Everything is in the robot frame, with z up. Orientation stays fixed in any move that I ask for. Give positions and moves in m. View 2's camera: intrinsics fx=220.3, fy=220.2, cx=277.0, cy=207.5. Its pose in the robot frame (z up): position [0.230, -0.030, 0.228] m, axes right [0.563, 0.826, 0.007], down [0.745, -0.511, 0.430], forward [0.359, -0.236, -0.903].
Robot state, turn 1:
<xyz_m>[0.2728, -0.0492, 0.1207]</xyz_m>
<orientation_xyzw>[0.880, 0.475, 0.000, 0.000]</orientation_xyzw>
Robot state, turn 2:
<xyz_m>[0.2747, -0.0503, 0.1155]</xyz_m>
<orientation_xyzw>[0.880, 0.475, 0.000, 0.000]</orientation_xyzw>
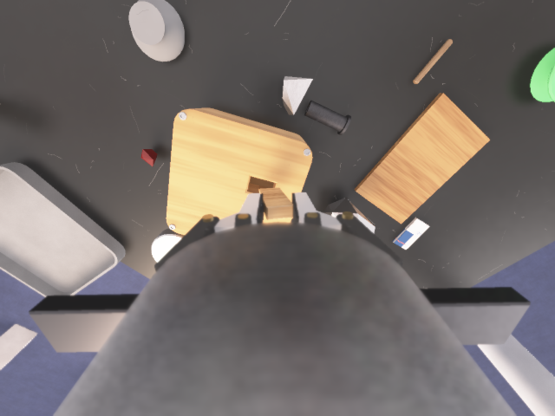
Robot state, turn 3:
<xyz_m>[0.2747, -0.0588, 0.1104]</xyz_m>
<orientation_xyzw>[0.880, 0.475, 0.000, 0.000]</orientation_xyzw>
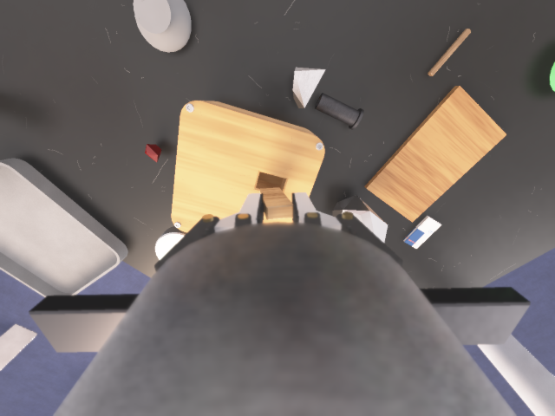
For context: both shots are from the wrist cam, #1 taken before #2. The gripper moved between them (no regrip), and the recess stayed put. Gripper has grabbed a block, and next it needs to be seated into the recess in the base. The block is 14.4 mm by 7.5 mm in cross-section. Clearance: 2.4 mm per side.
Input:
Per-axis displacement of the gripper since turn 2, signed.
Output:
[0.0000, -0.0085, -0.0051]
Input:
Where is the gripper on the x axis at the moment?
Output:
0.2747
